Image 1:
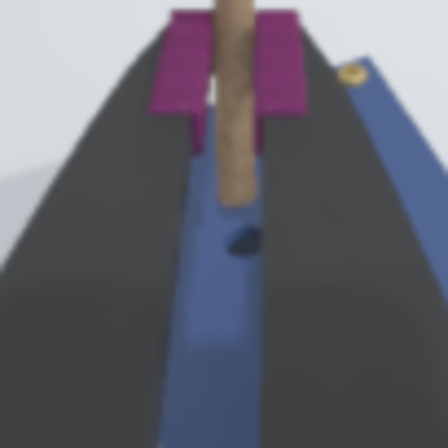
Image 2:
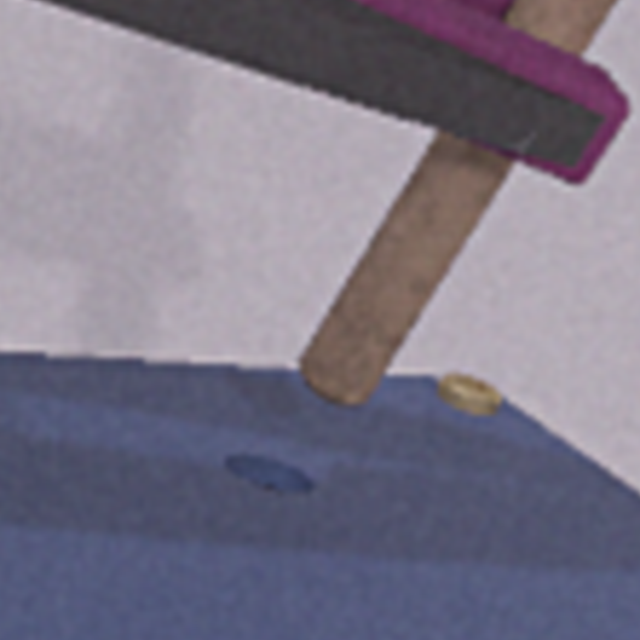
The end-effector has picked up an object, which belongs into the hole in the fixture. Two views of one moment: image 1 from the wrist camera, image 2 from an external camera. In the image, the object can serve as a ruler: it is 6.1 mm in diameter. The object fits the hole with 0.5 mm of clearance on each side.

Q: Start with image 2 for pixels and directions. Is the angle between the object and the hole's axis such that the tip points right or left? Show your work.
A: Tip at [326, 390]
30 mm back along its center line: [536, 50]
If it were straight, that would be at [448, 5]
The difference has a component of 96.6 px right
At about 14.1 px/mm, that's 96.6 / 14.1 = 6.9 mm
Its rear end leans asin(6.9 / 30) = 13° that way, so its tip points left
So: Left
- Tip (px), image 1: [236, 200]
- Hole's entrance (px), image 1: [245, 241]
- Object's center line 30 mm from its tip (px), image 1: [233, 29]
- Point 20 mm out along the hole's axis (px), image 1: [222, 151]
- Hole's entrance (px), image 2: [270, 473]
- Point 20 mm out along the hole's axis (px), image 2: [347, 226]
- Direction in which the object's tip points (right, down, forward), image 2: [-0.46, 0.76, 0.46]
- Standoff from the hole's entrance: 7.2 mm
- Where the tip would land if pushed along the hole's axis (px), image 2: [299, 477]
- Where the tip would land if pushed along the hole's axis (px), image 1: [244, 231]
